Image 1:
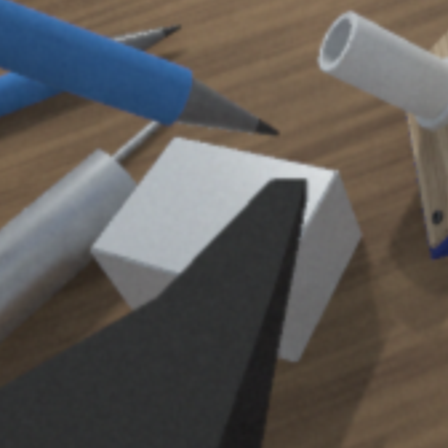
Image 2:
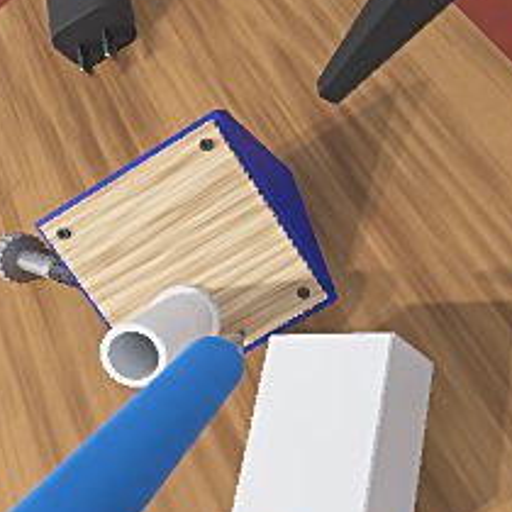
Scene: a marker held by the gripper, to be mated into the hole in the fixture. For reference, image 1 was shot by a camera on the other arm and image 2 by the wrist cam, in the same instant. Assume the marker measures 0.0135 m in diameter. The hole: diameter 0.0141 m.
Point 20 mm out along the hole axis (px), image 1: [275, 10]
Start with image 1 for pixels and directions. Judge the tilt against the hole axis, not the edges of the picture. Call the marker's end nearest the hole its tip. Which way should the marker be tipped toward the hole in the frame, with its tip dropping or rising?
dropping
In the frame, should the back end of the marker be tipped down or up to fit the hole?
up
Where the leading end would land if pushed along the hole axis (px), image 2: [258, 318]
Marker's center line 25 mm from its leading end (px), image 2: [214, 363]
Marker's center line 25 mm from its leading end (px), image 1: [183, 99]
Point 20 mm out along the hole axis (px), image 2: [98, 380]
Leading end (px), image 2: [242, 332]
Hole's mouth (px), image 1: [336, 41]
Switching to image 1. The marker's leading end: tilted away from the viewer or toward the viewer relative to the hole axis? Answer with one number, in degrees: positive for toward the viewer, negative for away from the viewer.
-1.2
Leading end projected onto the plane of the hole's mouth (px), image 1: [325, 154]
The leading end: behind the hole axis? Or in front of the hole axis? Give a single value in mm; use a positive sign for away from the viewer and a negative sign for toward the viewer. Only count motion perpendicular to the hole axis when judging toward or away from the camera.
-23.3
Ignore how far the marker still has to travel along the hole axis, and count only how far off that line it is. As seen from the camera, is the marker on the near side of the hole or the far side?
near
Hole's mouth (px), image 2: [133, 355]
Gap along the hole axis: 13.9 mm
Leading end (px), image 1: [278, 133]
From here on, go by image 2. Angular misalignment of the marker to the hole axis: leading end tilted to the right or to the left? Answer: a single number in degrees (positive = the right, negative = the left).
-3.0
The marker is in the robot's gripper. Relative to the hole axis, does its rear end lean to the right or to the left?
Right
